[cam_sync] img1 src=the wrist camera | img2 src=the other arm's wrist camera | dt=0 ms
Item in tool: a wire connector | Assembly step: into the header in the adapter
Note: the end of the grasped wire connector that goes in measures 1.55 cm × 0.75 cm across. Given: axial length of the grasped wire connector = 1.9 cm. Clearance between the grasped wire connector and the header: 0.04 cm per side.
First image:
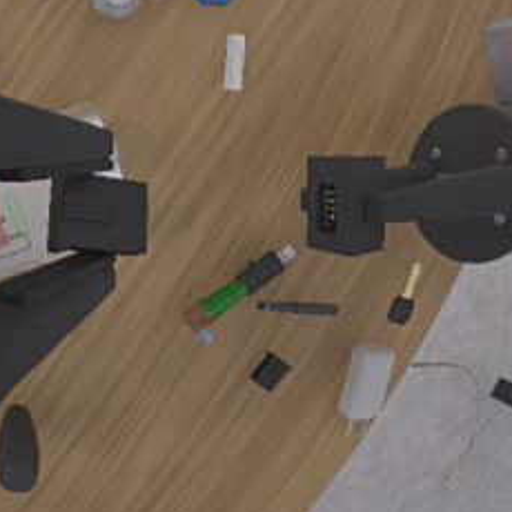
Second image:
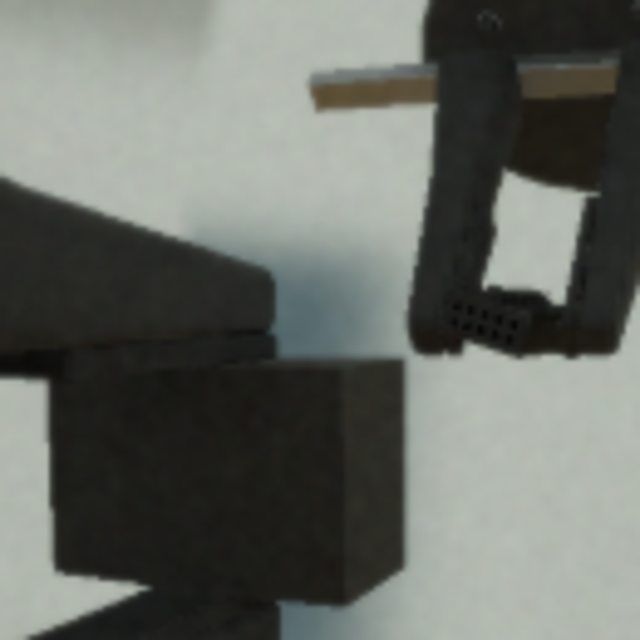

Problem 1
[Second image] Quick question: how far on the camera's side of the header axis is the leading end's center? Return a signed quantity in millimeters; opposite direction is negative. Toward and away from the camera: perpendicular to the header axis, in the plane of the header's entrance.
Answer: 7.6
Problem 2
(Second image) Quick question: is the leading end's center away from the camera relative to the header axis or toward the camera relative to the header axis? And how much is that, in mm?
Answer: 7.6 mm toward
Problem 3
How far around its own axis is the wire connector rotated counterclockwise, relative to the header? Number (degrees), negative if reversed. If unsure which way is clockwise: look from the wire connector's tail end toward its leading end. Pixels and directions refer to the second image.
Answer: 16
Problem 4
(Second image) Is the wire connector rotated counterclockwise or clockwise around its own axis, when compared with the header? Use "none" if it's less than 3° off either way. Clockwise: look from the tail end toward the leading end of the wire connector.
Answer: Counterclockwise
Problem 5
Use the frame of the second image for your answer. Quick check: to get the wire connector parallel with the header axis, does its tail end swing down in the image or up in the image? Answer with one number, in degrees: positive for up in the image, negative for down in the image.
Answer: 2
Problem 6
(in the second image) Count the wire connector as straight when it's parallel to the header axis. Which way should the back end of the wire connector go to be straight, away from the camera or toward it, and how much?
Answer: Away from the camera, 10 degrees.
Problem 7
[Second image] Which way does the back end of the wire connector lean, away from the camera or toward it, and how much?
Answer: Toward the camera, 10 degrees.
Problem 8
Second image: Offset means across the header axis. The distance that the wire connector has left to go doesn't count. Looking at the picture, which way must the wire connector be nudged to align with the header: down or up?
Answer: Down
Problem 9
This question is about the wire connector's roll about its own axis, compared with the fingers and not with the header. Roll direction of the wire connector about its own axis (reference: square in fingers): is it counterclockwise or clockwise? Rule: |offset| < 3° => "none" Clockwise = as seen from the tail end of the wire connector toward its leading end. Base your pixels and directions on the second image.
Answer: Counterclockwise
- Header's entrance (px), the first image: [326, 208]
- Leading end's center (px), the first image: [140, 220]
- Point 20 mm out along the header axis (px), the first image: [279, 215]
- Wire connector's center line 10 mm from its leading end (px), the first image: [97, 215]
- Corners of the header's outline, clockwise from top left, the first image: [317, 182], [336, 184], [335, 236], [316, 232]
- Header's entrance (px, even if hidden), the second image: [253, 467]
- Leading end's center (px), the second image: [483, 322]
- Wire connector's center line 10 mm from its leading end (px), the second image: [509, 321]
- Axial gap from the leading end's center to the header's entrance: 70.7 mm
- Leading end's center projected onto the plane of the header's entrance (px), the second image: [296, 339]
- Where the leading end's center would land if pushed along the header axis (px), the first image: [358, 196]
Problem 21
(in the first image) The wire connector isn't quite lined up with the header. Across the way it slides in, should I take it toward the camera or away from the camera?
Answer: away
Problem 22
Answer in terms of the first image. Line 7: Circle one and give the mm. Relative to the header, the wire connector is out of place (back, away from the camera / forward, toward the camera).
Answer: Forward, toward the camera, 13.8 mm
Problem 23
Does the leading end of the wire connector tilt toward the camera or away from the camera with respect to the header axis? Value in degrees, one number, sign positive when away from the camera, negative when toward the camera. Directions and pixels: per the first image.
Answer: 2
